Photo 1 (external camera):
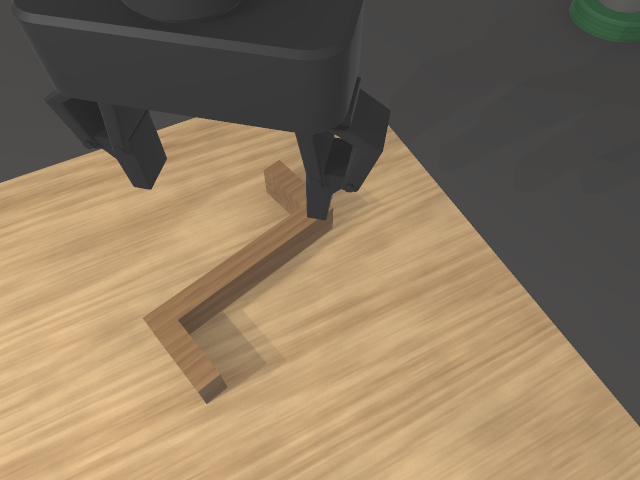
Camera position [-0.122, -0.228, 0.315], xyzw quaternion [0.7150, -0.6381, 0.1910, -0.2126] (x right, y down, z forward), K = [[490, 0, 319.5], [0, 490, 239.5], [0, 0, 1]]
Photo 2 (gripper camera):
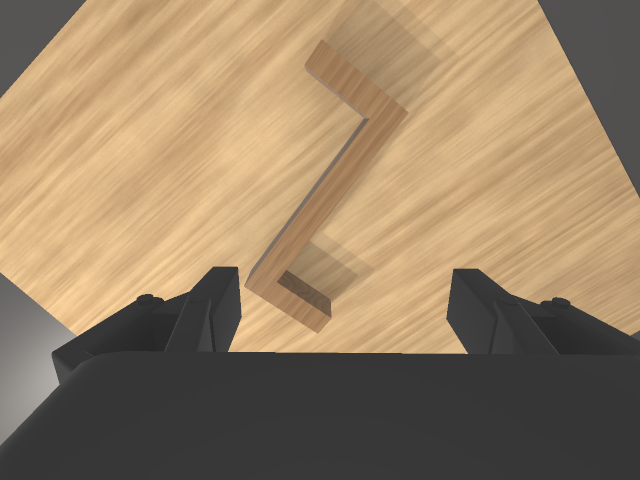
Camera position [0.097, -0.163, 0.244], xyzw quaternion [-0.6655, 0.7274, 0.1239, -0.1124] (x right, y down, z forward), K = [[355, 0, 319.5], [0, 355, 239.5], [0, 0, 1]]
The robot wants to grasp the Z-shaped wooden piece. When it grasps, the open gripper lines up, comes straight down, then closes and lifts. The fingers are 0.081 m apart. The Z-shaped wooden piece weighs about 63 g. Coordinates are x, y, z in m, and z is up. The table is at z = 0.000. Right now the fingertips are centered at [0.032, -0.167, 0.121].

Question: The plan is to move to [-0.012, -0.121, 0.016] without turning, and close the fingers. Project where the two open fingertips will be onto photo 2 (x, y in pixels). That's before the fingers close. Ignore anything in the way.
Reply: [218, 282] and [332, 283]

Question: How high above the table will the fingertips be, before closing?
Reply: 0.016 m

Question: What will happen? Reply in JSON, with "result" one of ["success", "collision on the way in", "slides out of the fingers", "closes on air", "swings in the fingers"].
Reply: {"result": "success"}

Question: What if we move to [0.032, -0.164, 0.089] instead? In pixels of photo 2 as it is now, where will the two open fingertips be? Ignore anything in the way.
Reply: [249, 261] and [421, 263]

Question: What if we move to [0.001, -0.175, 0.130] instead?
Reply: [269, 374] and [477, 375]

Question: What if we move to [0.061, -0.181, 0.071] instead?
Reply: [280, 190] and [446, 191]

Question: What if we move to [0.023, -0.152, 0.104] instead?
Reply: [217, 295] and [402, 296]

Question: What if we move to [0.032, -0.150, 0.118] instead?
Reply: [199, 293] and [404, 295]

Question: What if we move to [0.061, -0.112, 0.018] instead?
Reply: [182, 182] and [309, 183]

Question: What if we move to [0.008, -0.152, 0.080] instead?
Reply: [235, 298] and [391, 299]

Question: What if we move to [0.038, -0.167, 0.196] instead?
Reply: [144, 457] and [594, 460]
